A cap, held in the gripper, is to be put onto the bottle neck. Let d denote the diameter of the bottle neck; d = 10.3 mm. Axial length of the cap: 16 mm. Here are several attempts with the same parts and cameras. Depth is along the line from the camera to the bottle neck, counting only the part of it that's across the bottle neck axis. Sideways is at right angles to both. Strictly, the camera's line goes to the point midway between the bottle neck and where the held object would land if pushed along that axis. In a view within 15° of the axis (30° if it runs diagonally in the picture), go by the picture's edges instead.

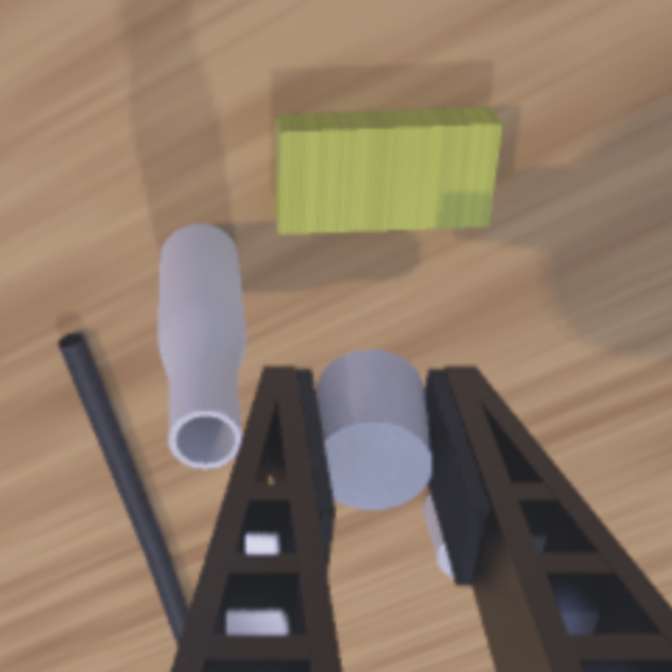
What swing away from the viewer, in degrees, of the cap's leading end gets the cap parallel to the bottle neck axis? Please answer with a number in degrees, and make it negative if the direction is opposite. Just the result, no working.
2
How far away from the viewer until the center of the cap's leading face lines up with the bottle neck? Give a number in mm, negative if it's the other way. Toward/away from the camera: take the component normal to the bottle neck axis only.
5.5
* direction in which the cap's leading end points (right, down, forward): [0.12, -0.61, 0.78]

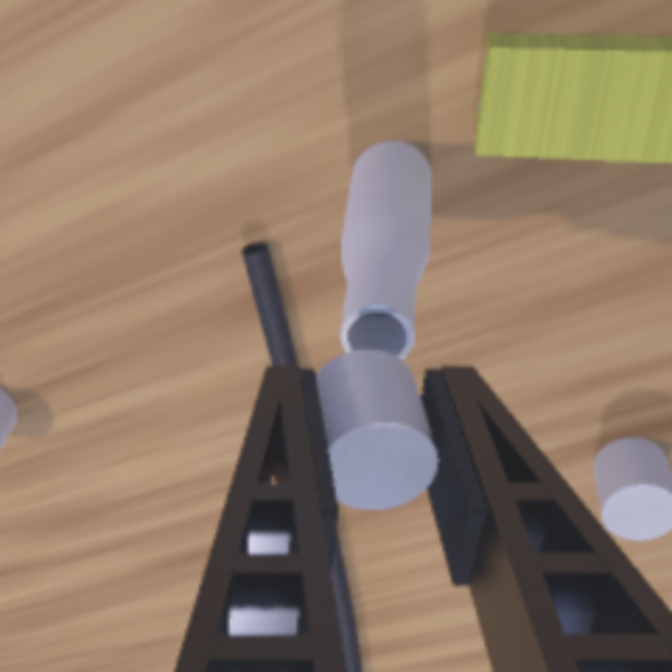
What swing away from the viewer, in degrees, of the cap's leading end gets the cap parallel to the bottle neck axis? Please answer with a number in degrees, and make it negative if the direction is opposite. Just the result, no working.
2
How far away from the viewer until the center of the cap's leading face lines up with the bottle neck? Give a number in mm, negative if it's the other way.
-1.4
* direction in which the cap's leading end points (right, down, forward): [0.00, -0.61, 0.79]

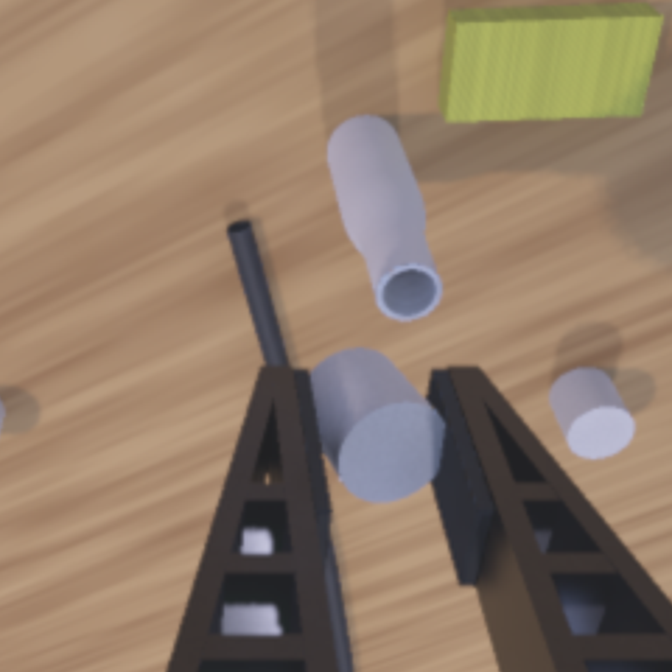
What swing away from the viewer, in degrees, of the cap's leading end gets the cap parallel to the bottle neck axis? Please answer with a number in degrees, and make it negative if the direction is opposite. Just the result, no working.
-2
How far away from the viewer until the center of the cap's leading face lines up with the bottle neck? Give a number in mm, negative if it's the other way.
4.6
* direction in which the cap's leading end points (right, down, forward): [-0.22, -0.47, 0.85]

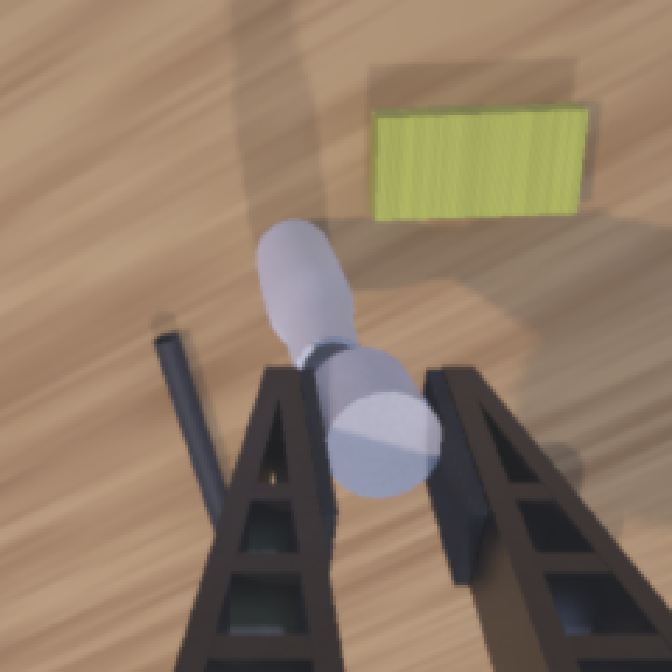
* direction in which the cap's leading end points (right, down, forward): [-0.04, -0.40, 0.92]
